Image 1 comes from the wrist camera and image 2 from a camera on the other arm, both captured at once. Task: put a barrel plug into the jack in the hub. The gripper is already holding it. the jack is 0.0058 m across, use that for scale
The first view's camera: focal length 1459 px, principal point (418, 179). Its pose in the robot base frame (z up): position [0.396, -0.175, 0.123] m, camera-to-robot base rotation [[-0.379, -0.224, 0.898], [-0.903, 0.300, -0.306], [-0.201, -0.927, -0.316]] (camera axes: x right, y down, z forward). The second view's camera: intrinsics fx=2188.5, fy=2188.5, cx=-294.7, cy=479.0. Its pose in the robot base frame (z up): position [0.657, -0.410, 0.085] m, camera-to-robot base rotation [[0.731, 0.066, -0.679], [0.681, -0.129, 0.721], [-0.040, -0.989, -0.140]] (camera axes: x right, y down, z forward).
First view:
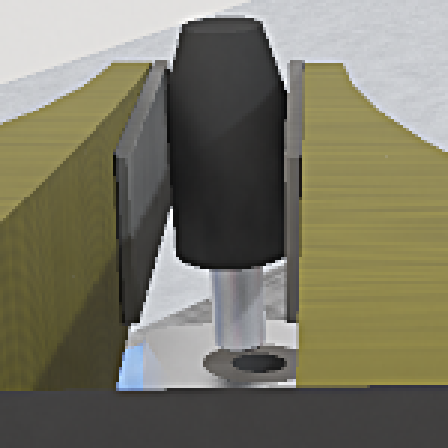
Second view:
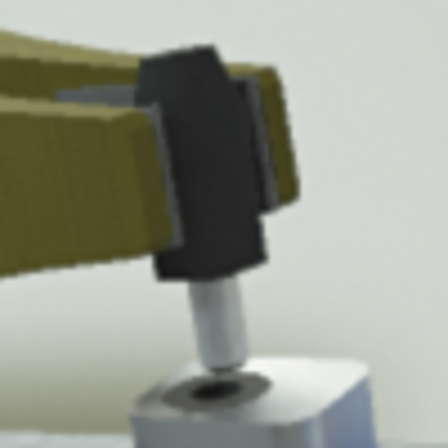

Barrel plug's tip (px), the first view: (240, 346)
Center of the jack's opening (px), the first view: (259, 363)
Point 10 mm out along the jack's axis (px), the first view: (262, 272)
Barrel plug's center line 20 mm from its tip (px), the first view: (230, 165)
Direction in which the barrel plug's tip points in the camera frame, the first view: [0.02, 0.95, 0.31]
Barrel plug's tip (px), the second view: (226, 368)
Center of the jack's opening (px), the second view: (216, 391)
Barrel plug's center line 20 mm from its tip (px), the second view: (198, 186)
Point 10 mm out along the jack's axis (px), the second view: (202, 303)
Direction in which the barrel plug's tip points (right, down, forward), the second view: [0.20, 0.95, 0.22]
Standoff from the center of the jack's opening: 2 mm
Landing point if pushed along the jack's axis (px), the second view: (229, 384)
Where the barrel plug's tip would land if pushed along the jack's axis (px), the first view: (240, 363)
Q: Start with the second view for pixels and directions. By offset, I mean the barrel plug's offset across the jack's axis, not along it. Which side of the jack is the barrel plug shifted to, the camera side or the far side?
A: The far side, 1 mm.
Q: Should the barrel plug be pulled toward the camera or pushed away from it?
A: pulled
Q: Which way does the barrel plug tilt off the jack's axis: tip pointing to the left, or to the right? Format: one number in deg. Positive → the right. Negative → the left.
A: 0
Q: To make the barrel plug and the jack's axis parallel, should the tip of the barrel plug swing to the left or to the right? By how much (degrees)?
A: 0°
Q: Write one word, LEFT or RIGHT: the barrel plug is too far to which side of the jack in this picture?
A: RIGHT
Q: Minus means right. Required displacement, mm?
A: 1 mm
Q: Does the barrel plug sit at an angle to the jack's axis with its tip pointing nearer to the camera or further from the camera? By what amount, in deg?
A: 7° nearer
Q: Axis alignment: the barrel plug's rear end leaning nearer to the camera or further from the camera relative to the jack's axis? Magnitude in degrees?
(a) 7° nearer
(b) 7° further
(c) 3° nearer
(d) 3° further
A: b
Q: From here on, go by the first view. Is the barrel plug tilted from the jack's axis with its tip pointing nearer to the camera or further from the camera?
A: Further
